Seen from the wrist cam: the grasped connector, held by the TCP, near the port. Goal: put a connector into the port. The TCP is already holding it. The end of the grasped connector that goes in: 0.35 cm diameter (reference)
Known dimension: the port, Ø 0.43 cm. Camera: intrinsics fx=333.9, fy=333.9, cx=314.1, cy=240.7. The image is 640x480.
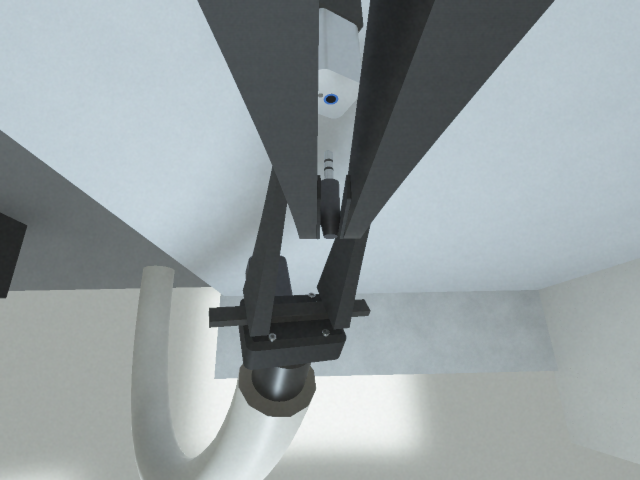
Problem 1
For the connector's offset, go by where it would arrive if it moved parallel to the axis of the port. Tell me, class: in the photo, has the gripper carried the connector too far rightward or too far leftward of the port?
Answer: It has carried it too far leftward.
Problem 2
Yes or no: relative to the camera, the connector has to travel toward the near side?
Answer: Yes
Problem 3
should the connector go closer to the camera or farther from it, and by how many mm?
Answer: closer to the camera, 1 mm
